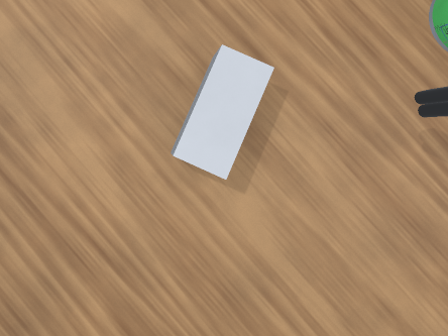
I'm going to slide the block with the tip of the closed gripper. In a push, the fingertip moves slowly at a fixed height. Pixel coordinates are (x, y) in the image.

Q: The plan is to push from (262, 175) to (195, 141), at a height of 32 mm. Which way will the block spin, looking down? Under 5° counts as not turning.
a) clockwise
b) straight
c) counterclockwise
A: a
